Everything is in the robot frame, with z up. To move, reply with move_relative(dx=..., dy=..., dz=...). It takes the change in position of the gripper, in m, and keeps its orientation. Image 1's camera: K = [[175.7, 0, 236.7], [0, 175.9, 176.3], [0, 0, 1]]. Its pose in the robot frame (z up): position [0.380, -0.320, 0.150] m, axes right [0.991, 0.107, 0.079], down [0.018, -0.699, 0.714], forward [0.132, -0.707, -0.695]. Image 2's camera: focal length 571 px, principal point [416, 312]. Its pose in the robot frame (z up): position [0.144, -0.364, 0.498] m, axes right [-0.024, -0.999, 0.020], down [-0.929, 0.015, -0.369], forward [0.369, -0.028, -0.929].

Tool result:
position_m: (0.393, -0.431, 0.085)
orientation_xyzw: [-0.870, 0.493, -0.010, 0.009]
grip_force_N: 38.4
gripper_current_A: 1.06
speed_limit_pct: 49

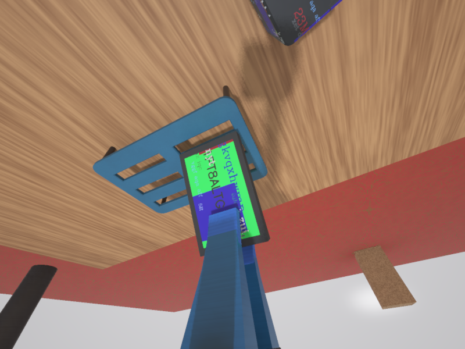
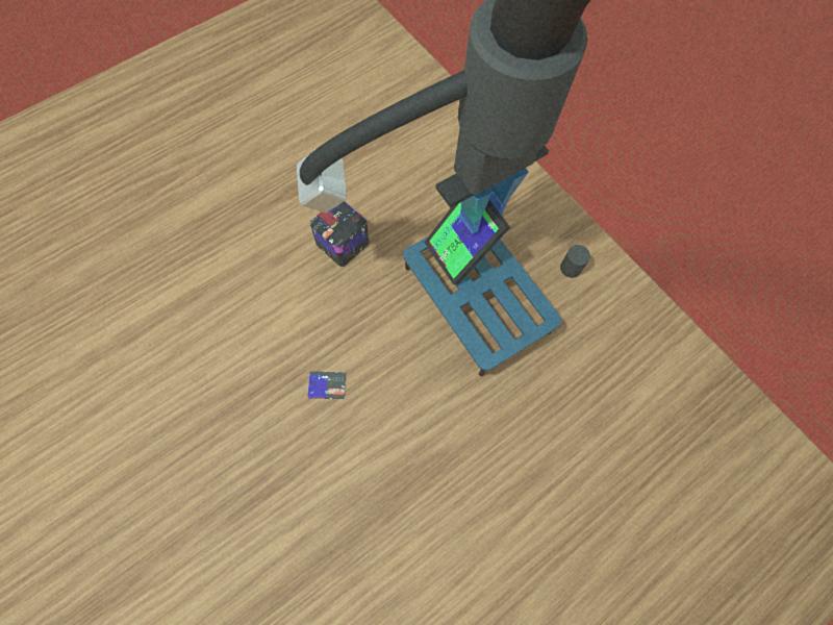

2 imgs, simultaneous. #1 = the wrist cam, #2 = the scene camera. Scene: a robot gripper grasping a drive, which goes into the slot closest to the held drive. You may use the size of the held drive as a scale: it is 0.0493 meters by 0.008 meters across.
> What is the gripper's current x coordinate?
0.393 m

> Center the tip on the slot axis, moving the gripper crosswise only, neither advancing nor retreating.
move_relative(dx=-0.004, dy=0.001, dz=0.000)

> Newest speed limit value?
49%

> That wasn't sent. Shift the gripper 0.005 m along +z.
move_relative(dx=0.000, dy=0.000, dz=0.005)
